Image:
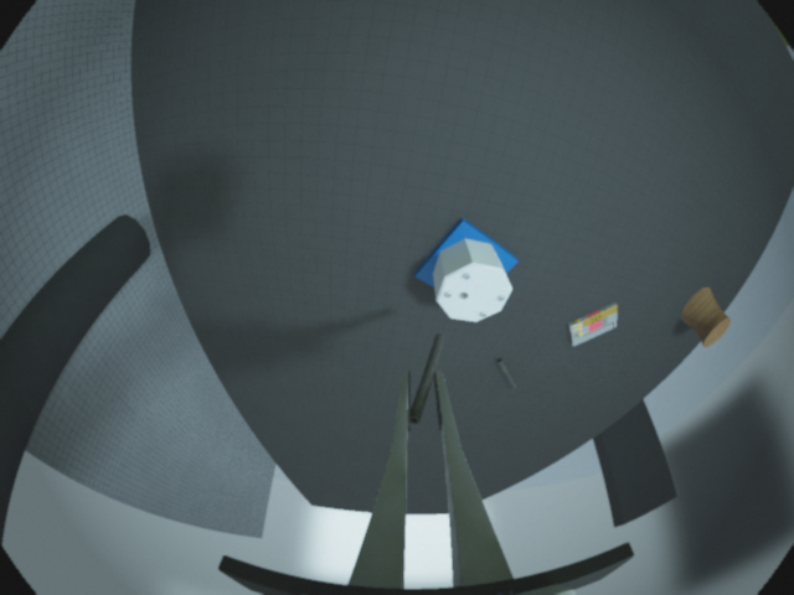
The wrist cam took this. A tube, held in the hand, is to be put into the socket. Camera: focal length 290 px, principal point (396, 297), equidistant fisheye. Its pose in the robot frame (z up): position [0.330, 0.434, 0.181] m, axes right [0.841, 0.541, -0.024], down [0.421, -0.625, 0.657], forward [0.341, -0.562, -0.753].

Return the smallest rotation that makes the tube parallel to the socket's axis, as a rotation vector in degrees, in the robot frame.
[0, 19, 0]
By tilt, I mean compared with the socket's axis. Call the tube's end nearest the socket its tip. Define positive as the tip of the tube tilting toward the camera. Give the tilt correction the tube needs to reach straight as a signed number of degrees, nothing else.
14
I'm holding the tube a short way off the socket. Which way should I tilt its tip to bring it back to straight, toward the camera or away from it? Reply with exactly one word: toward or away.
toward
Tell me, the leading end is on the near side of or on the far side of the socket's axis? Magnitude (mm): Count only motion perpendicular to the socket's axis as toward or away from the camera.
Far side, 13.2 mm
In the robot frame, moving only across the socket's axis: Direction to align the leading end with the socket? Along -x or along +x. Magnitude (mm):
+x, 3.7 mm
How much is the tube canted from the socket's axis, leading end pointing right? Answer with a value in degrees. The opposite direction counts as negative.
13
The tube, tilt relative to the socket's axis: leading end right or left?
Right
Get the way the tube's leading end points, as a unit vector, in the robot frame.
[0.33, -0.01, -0.95]
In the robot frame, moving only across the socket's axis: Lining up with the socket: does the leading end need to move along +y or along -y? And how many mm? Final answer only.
+y, 23.2 mm
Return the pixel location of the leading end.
(439, 337)
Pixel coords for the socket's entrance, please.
(463, 296)
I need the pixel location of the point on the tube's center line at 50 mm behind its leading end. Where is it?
(422, 393)
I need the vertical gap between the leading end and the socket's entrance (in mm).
20.7 mm
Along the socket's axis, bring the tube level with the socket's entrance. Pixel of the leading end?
(437, 315)
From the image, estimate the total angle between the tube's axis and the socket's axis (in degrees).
19°
